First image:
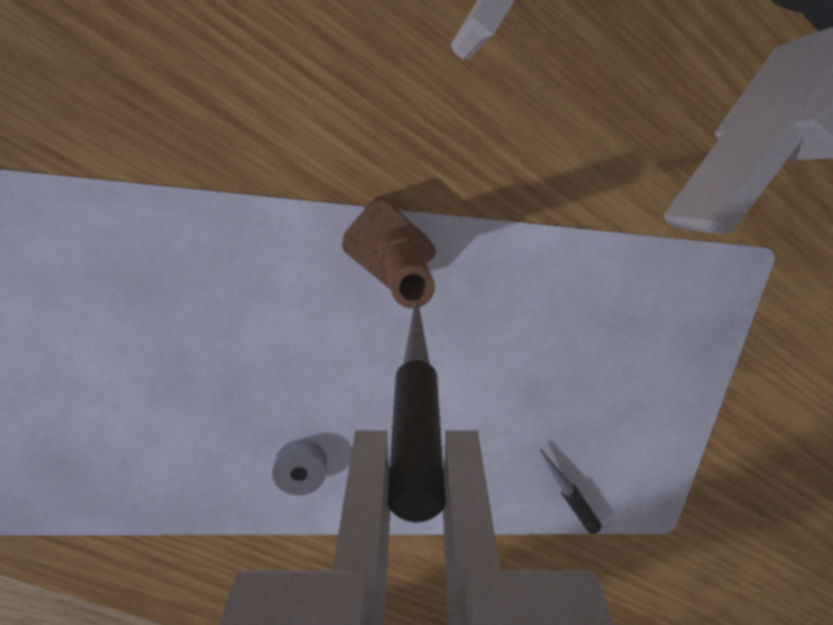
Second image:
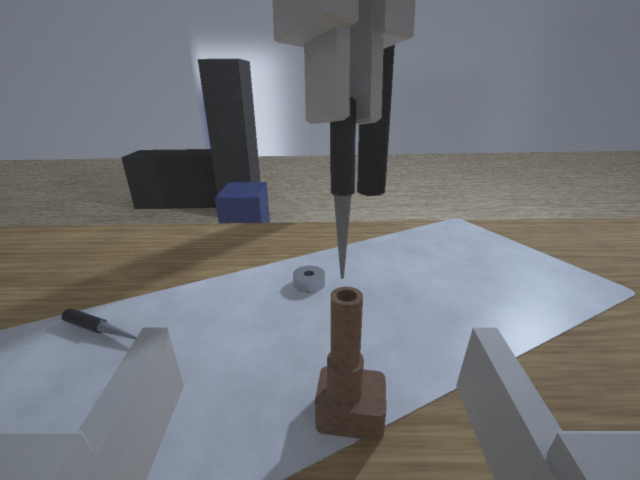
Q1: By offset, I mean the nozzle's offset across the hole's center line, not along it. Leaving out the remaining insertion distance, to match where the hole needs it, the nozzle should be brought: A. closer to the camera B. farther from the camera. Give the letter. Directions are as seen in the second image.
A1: A
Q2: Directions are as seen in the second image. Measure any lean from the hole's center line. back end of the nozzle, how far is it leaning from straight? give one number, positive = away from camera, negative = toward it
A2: +12°
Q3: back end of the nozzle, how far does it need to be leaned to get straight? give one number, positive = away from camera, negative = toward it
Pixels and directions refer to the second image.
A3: -12°
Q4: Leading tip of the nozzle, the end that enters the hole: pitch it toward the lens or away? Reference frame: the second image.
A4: Away
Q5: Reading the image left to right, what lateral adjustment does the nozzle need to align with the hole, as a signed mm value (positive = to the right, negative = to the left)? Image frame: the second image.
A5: +2.3 mm
